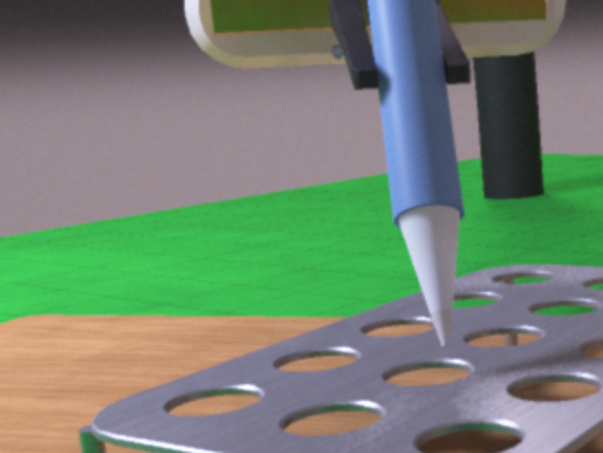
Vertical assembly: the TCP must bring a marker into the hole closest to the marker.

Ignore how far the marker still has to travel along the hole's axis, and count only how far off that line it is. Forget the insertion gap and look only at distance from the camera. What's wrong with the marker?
Too close to the camera.

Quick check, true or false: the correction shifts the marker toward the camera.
False

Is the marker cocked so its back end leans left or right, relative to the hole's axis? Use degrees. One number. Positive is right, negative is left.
-3

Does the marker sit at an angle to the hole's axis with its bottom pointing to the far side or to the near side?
Near side
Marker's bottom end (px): [445, 345]
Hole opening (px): [428, 371]
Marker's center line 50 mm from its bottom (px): [420, 151]
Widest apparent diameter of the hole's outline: 88 px
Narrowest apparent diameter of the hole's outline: 24 px
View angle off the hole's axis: 74°
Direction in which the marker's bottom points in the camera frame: [0.16, 0.93, -0.33]
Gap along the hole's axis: 0.0073 m
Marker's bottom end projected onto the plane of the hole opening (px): [448, 376]
